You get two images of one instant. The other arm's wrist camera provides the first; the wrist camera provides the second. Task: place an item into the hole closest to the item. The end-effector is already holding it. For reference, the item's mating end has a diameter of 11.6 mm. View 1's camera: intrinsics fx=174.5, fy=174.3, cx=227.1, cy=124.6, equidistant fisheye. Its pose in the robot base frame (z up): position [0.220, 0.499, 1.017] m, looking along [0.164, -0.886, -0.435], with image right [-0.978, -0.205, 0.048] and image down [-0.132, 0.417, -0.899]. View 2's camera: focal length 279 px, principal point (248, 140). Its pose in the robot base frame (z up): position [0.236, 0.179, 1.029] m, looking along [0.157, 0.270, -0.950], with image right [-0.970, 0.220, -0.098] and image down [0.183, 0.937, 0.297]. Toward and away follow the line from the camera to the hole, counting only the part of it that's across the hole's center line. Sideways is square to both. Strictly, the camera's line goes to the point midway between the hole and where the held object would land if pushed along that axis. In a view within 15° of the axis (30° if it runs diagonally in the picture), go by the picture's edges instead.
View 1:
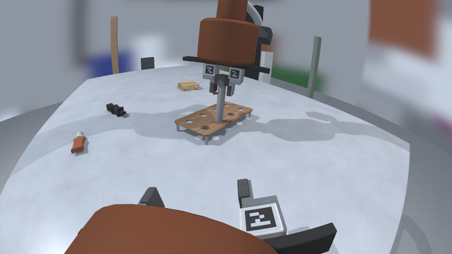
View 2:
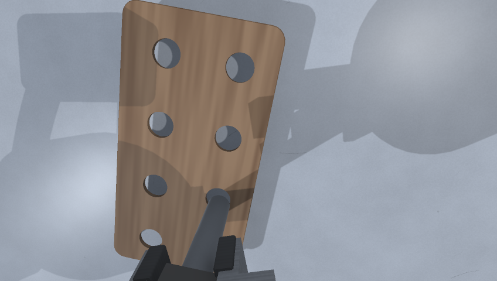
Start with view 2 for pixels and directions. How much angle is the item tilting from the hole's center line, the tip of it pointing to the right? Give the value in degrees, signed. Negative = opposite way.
-1
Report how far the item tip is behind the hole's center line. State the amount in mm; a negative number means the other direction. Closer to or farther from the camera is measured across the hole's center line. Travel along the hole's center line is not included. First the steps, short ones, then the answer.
View 2: tip at (218, 205), hole at (217, 199)
View 1: tip at (218, 120), hole at (219, 120)
Let g be the gap along the axis, d the offset away from view 2's camera, and s the offset to the right in view 2
s ≈ 1.7 mm
In view 2 it looks 2.6 mm out along the axis: 0.52 g + 0.85 d - 0.01 s = 2.6
In view 1 it looks -0.8 mm out along the axis: 0.91 g - 0.28 d - 0.3 s = -0.8
Solving: g = 0.5 mm, d = 2.8 mm
Answer: 2.8
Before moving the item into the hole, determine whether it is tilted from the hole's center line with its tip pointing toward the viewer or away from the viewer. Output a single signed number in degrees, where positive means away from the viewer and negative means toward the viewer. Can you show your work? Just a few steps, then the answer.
Tip at (218, 205)
50 mm back along its center line: (197, 270)
If it were straight, that would be at (191, 276)
The difference has a component of 6.8 px toward the viewer
At about 2.17 px/mm, that's 6.8 / 2.17 = 3.1 mm
Its rear end leans asin(3.1 / 50) = 4° that way, so its tip points away from the viewer
Answer: 4
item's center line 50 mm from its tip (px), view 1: (221, 90)
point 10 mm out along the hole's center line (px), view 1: (219, 114)
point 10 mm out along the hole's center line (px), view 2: (213, 209)
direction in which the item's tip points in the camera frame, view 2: [0.05, -0.25, 0.97]
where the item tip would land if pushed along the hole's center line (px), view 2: (219, 204)
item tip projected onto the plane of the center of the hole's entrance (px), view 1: (218, 121)
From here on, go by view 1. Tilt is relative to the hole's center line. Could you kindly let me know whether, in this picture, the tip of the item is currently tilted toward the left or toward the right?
The tip is tilted toward the left.
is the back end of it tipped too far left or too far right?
right
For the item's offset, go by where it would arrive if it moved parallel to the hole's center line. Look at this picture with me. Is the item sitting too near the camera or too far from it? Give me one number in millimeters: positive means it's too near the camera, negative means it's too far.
+3.1 mm
